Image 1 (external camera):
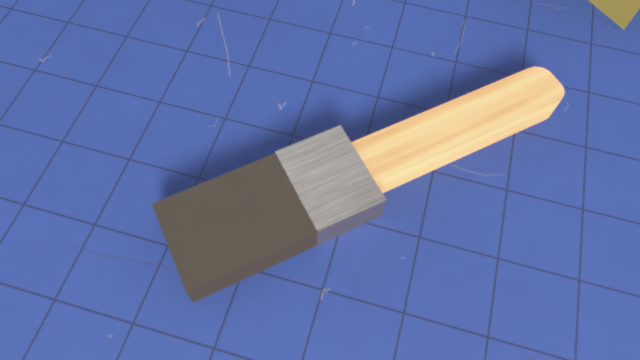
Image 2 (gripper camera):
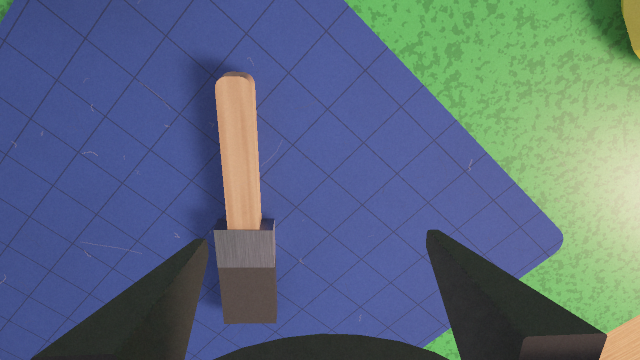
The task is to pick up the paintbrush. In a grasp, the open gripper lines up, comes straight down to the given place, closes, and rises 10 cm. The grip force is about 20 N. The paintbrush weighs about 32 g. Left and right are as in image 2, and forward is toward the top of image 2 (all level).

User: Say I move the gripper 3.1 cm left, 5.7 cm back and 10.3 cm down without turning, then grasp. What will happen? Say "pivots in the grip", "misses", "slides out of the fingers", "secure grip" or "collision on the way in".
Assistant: secure grip

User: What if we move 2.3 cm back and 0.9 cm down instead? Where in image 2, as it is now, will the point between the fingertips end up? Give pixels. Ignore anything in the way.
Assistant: (317, 281)

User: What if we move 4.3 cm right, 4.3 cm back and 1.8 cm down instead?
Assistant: (427, 306)

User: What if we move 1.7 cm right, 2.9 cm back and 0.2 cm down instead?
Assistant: (367, 308)

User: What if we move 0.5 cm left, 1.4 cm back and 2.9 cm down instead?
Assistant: (302, 228)
